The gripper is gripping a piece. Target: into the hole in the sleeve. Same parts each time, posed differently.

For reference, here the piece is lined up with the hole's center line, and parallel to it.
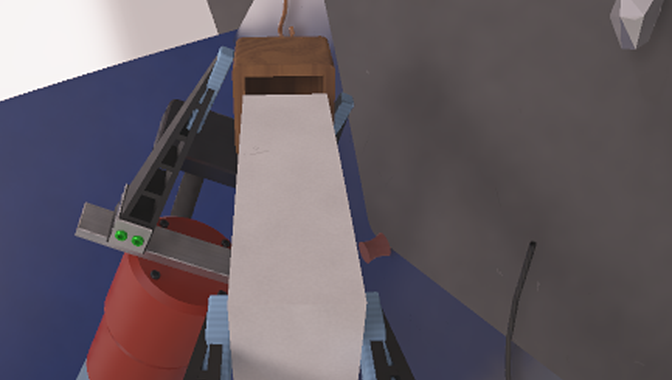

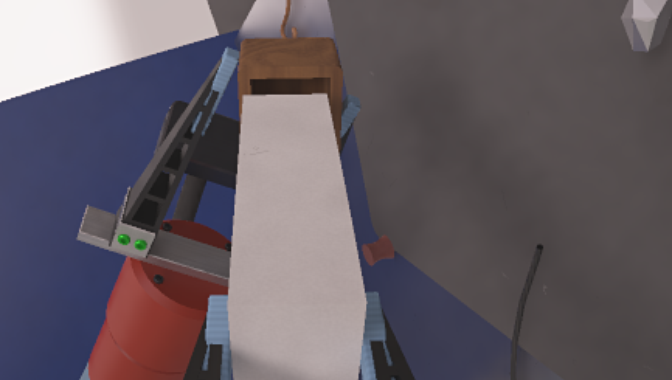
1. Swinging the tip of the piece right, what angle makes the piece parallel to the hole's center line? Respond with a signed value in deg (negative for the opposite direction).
0

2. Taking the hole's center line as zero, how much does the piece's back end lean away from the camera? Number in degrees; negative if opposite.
0

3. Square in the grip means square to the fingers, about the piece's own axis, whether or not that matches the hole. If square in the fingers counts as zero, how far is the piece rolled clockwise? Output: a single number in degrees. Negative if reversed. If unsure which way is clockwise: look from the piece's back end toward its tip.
0

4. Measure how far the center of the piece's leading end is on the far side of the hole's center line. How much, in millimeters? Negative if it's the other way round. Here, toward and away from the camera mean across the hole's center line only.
0.8

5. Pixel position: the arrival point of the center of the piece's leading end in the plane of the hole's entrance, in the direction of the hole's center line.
(284, 116)

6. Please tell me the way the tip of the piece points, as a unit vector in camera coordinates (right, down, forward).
[0.01, -0.47, 0.88]

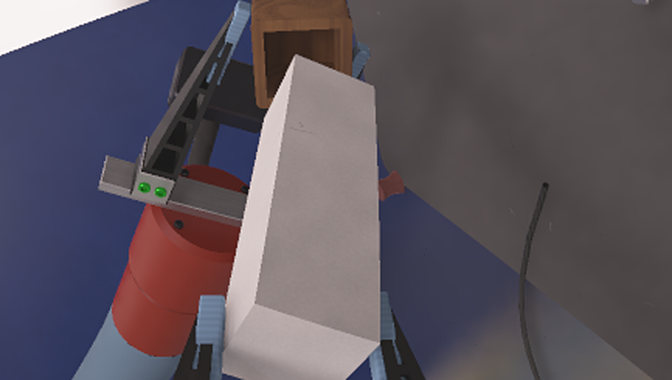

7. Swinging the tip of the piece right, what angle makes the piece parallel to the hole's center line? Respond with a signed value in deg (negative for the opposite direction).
-7

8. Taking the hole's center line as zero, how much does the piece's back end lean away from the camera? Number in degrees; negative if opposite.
1

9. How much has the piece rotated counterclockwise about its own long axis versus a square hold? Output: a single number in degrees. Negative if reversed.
-22

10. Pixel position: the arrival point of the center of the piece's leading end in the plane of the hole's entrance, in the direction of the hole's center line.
(312, 63)

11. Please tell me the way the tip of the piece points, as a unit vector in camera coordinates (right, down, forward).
[0.12, -0.58, 0.80]

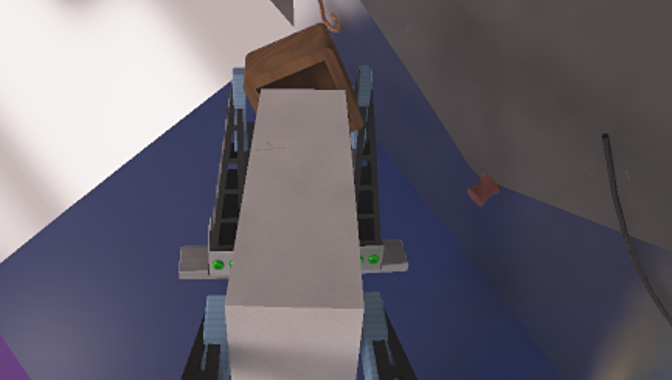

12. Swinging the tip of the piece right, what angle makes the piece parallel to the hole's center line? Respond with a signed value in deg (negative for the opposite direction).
-4

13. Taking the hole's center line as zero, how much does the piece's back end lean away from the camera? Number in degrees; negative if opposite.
1

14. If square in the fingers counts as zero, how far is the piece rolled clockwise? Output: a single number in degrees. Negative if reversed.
0

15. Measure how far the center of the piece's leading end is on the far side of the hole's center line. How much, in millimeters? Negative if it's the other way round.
-5.4

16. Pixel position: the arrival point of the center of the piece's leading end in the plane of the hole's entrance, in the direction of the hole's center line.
(299, 93)

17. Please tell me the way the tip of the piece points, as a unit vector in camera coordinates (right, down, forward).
[0.07, -0.49, 0.87]

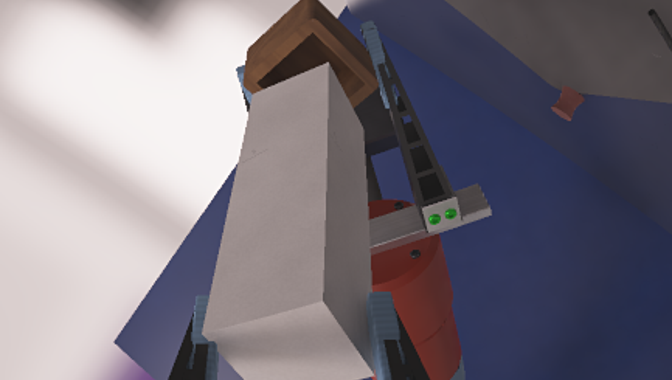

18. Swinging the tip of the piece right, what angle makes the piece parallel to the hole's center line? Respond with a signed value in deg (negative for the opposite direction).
-4

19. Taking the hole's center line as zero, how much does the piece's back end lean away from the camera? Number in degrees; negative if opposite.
4

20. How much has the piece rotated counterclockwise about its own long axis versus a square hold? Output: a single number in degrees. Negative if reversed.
27

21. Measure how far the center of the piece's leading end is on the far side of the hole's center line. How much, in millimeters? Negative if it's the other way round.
0.9

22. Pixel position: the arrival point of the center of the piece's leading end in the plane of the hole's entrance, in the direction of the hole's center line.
(306, 86)

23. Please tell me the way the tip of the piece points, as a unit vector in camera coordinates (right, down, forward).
[0.10, -0.55, 0.83]

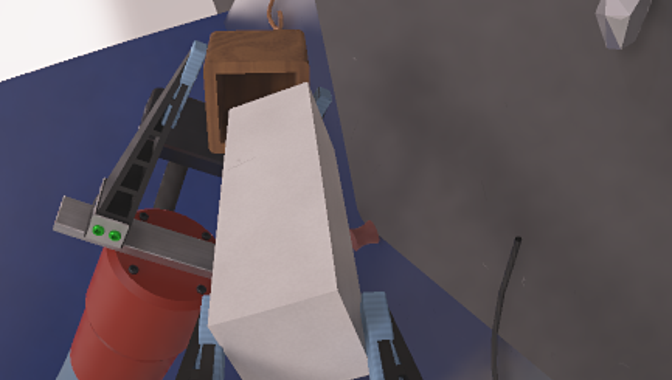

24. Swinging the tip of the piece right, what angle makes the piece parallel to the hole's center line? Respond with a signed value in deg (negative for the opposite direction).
0

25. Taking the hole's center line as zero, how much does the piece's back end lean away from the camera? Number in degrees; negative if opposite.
-2

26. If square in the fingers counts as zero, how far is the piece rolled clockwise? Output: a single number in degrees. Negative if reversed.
-20

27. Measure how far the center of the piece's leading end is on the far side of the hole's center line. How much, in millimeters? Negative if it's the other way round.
2.6

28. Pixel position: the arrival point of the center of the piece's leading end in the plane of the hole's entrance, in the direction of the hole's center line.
(282, 115)

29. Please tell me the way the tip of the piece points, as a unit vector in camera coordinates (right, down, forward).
[0.00, -0.47, 0.88]

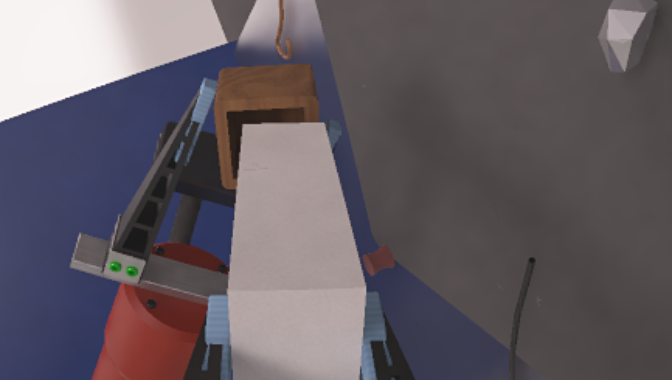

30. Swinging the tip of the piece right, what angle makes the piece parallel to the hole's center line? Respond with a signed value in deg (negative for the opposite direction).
0

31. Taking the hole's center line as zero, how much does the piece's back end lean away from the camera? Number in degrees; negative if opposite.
-8

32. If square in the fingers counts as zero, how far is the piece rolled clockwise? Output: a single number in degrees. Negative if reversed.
0

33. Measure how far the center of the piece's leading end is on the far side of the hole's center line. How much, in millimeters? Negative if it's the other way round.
2.2

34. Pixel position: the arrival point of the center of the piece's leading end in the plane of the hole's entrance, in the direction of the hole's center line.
(283, 149)

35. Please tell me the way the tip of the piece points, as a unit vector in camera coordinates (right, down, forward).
[0.00, -0.34, 0.94]

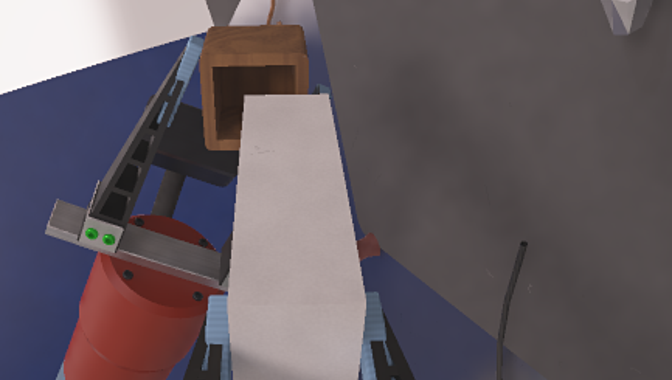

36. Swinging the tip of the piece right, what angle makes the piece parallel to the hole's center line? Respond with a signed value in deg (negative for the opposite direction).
0

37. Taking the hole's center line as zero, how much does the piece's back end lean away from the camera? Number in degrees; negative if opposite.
0

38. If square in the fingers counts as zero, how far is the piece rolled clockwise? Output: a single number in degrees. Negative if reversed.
0

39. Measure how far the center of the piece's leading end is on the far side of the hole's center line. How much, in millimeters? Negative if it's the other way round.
8.3

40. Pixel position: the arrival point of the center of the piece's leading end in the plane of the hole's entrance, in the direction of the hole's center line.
(286, 124)

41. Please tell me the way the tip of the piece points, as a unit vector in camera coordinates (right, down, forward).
[0.01, -0.47, 0.88]
